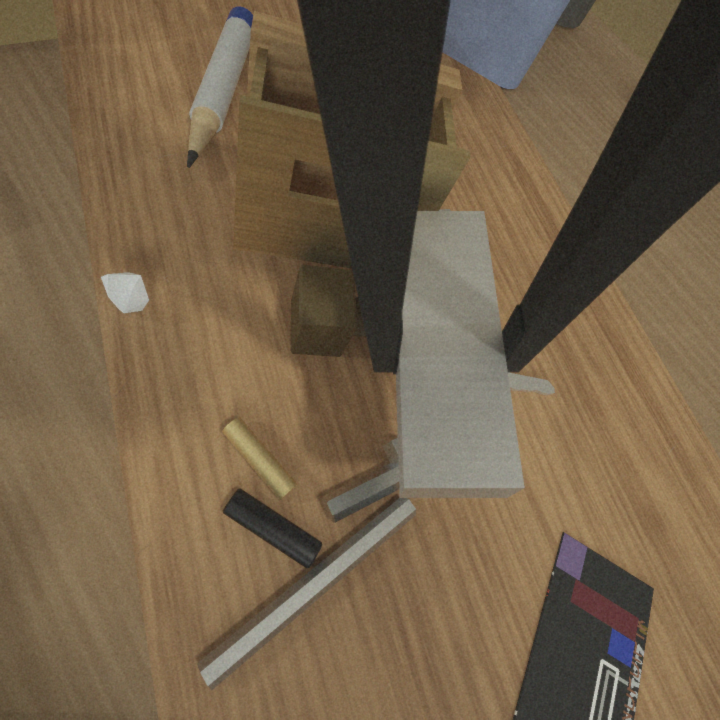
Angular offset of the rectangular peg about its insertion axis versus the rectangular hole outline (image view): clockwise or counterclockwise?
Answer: counterclockwise
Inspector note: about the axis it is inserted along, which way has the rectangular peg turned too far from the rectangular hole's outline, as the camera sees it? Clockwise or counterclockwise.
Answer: counterclockwise
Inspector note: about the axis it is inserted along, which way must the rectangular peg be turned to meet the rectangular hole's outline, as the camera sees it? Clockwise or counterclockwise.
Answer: clockwise
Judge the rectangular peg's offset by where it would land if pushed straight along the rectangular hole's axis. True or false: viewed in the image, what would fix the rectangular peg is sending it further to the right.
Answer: False
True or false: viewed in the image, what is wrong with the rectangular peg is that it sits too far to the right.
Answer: True
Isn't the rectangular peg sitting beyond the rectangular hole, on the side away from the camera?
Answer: Yes
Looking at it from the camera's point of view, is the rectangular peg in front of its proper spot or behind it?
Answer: behind
